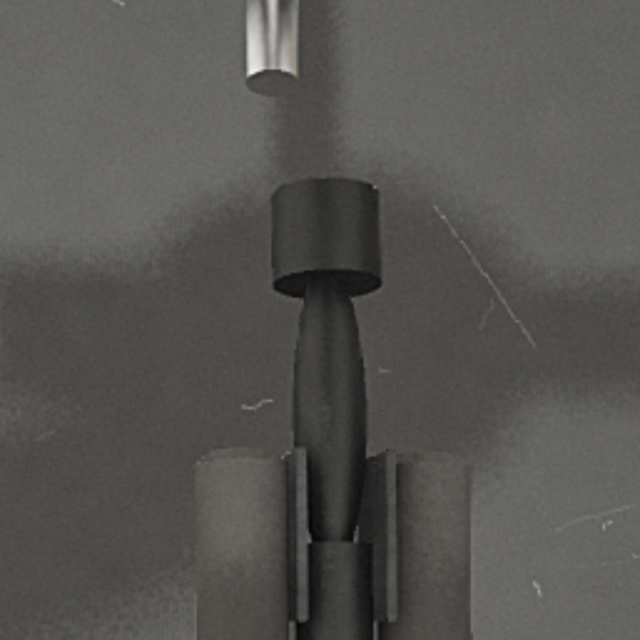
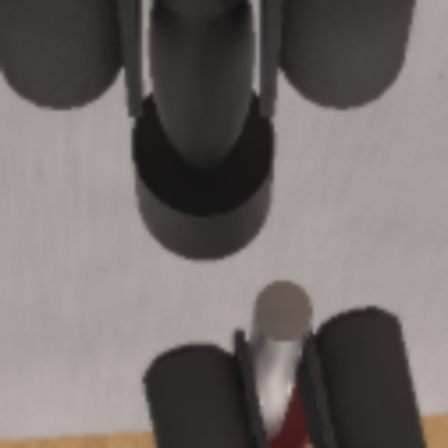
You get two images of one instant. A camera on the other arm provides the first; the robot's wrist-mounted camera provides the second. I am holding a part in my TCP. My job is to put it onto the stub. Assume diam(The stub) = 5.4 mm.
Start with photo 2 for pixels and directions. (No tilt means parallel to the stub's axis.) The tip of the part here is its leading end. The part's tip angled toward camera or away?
toward
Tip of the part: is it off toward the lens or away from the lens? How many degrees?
Toward the lens, 4°
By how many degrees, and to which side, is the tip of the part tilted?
2° to the right
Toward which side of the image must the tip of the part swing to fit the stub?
Left
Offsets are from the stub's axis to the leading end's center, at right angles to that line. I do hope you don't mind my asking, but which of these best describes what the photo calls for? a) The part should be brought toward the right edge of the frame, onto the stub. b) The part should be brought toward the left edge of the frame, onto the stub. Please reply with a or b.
a
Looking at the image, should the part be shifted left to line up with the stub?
No
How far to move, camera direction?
6.3 mm toward the camera.
